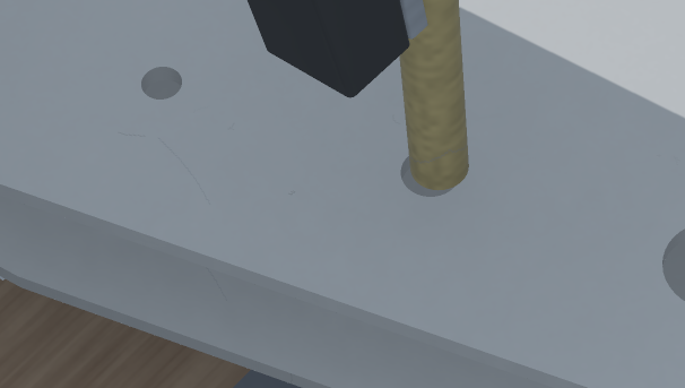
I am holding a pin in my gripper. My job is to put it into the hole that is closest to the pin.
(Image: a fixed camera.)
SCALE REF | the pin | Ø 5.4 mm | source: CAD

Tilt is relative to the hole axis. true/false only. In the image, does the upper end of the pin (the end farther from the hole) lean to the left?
true
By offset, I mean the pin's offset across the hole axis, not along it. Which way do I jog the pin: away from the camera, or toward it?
away
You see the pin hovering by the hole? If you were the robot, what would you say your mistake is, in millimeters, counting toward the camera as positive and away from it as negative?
+2.9 mm
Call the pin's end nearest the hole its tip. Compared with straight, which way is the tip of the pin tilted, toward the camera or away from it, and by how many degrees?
Toward the camera, 2°
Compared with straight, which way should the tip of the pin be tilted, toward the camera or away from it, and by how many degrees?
Away from the camera, 2°
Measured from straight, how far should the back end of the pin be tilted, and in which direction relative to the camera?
2°, toward the camera
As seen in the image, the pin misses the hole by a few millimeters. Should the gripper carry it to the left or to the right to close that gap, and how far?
To the left, 0.8 mm
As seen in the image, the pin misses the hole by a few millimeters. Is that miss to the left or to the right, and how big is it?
To the right, 0.8 mm
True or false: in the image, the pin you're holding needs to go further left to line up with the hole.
True
